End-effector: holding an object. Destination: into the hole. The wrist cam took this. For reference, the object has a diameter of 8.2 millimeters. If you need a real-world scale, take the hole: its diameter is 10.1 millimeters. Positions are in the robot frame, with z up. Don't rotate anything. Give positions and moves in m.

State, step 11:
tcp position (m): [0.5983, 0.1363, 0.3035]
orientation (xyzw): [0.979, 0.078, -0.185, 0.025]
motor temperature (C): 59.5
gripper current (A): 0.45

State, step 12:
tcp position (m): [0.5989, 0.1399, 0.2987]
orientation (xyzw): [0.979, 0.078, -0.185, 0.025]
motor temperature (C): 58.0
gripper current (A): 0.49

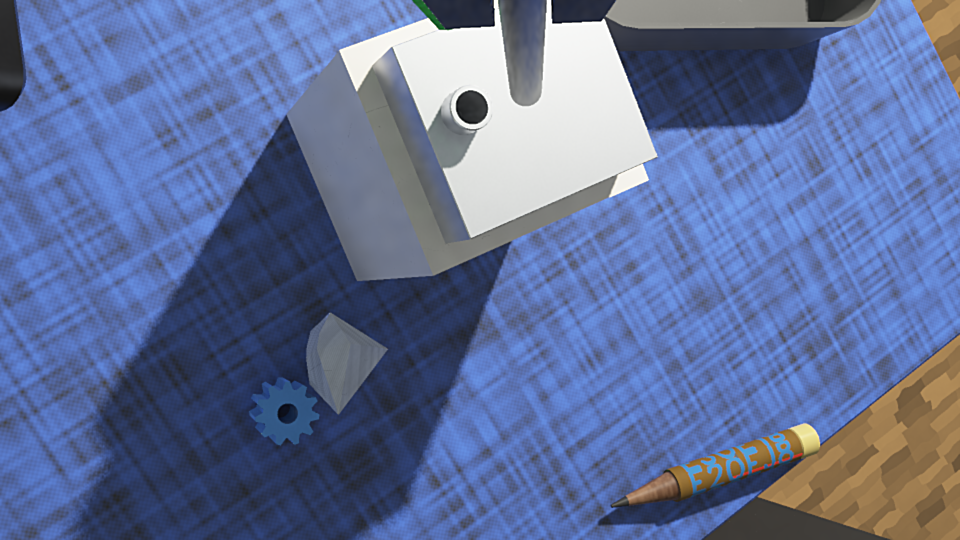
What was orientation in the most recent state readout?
[0.979, 0.078, -0.185, 0.025]
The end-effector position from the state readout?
[0.5989, 0.1399, 0.2987]
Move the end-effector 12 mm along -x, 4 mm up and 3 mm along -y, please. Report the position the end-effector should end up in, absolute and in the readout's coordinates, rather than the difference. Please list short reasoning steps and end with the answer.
Now at [0.5989, 0.1399, 0.2987]
Move by [-0.0120, -0.0030, 0.0040]
x: 0.5989 - 0.0120 = 0.5869
y: 0.1399 - 0.0030 = 0.1369
z: 0.2987 + 0.0040 = 0.3027
Answer: [0.5869, 0.1369, 0.3027]
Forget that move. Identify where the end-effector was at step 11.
[0.5983, 0.1363, 0.3035]
